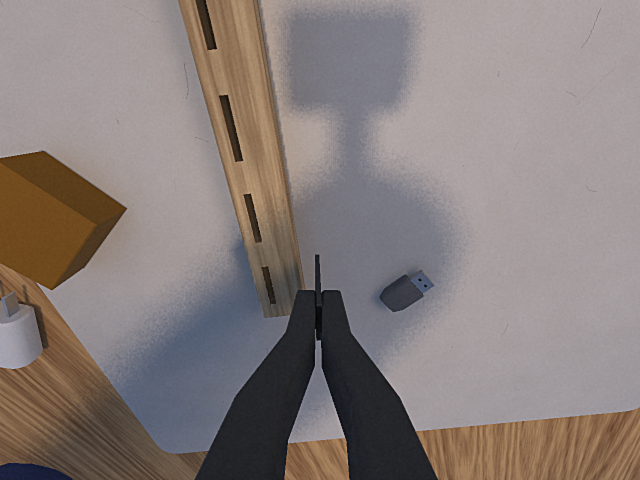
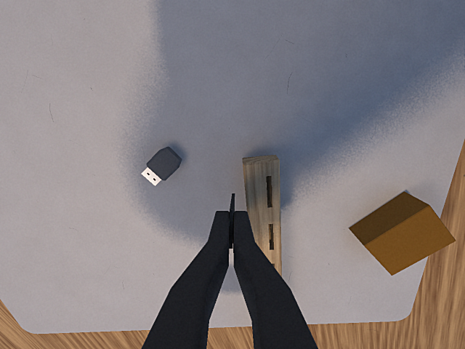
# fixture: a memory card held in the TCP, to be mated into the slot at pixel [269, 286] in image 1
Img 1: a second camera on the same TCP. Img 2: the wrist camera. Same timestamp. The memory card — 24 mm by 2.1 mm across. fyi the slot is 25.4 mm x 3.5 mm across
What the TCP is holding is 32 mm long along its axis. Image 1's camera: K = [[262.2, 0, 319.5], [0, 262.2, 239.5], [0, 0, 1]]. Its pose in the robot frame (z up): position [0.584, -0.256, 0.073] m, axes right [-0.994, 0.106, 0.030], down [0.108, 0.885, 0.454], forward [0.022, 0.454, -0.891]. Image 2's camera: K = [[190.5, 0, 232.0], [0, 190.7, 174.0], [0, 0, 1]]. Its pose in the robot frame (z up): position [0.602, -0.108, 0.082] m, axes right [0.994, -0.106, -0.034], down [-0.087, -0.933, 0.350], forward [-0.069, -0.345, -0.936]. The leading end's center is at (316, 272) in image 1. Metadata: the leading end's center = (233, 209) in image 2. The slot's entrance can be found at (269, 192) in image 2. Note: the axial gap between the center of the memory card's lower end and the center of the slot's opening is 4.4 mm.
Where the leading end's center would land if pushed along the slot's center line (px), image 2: (233, 206)
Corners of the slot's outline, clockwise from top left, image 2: (266, 176), (271, 175), (272, 207), (267, 207)
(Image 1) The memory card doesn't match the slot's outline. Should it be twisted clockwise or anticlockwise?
anticlockwise
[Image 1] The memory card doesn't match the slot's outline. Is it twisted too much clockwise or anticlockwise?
clockwise
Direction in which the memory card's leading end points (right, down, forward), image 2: [0.04, -0.19, 0.98]
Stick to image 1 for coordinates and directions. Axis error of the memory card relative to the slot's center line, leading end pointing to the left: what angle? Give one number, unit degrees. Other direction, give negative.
2
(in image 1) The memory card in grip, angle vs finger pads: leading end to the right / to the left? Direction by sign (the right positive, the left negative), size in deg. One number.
-2
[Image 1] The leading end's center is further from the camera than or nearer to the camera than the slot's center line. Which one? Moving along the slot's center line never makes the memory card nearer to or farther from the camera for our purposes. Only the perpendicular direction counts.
Nearer
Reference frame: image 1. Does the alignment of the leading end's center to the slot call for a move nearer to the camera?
No
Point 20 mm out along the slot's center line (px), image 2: (274, 206)
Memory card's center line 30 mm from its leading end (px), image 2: (231, 228)
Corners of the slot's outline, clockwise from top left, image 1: (261, 267), (267, 266), (276, 303), (270, 304)
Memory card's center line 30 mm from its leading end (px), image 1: (318, 320)
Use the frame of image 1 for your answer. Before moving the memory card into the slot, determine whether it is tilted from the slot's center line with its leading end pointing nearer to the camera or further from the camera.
Nearer
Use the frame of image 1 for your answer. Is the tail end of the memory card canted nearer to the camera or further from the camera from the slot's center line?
Further
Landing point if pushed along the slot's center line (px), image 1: (316, 267)
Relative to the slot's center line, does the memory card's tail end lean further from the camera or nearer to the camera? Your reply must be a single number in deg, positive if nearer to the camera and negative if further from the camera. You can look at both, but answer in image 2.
9
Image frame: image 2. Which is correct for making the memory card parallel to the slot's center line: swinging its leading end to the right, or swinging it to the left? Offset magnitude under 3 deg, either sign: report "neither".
neither
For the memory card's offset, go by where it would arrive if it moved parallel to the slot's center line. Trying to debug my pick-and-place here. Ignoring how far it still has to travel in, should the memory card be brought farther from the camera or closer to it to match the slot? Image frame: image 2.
Closer
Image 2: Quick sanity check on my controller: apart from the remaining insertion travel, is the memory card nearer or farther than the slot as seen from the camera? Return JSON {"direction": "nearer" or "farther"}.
{"direction": "farther"}
